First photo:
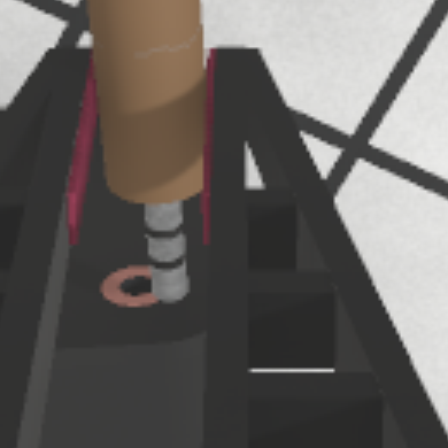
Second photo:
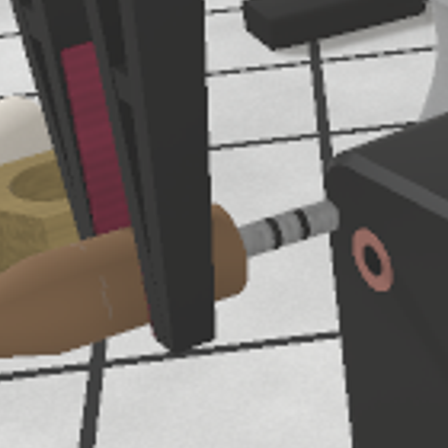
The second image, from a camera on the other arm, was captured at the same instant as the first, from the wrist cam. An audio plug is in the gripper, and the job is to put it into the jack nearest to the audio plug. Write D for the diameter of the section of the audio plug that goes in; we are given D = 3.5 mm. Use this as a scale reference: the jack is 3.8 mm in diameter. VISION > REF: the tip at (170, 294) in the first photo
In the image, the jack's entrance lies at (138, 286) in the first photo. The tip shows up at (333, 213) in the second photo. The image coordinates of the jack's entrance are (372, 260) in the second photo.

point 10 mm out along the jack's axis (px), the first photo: (130, 199)
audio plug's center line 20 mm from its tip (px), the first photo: (154, 120)
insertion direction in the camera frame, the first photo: [0.05, 0.92, 0.39]
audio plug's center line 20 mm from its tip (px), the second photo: (172, 264)
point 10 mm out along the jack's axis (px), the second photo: (296, 292)
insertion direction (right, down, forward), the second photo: [0.79, -0.35, 0.51]
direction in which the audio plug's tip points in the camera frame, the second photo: [0.79, -0.29, 0.54]
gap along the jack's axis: 2 mm
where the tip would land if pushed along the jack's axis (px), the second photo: (349, 207)
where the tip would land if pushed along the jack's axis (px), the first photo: (172, 313)
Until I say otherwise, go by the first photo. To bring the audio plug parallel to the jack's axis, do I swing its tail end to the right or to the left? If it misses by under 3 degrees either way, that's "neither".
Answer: neither
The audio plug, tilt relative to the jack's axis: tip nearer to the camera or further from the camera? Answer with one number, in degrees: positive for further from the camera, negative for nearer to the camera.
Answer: 4.1
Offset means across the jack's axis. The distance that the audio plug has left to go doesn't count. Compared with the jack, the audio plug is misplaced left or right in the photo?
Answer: Right
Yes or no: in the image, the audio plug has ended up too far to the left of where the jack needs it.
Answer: No
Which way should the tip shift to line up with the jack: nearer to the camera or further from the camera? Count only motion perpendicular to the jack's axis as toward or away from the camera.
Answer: further
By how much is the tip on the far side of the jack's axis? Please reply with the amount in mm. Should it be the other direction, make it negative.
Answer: -6
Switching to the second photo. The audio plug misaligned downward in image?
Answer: No
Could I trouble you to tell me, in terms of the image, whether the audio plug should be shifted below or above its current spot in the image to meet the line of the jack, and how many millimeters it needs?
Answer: Below, 6 mm
